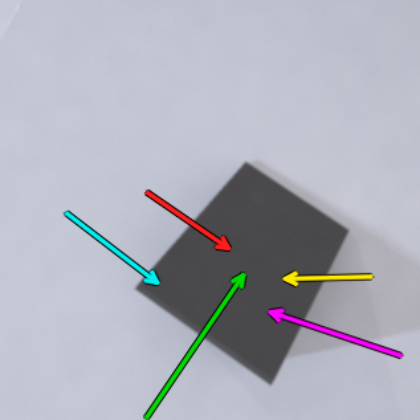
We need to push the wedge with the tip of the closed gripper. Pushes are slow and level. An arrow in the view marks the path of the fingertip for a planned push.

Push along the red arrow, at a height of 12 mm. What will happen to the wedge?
It slides, and turns clockwise by about 15° (seen from above).
